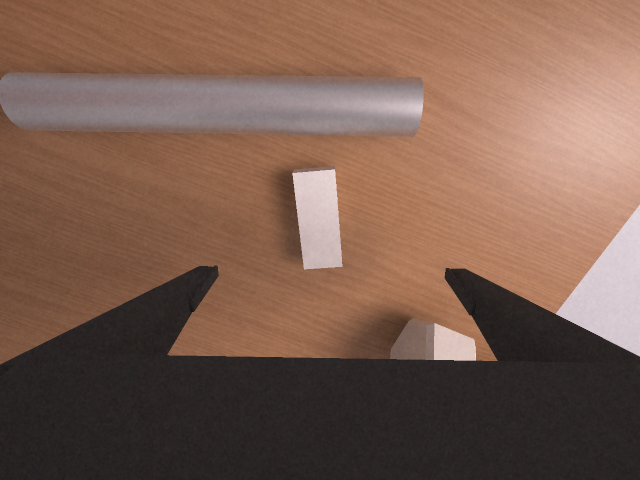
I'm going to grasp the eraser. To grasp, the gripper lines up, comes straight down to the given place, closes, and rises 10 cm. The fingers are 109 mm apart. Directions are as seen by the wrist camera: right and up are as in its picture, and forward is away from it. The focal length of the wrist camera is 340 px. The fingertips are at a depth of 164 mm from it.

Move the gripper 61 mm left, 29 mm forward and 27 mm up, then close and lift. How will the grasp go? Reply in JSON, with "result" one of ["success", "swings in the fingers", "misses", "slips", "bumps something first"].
{"result": "bumps something first"}

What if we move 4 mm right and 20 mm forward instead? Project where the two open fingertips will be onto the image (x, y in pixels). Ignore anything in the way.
[236, 267] and [438, 269]

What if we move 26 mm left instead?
[164, 270] and [390, 272]
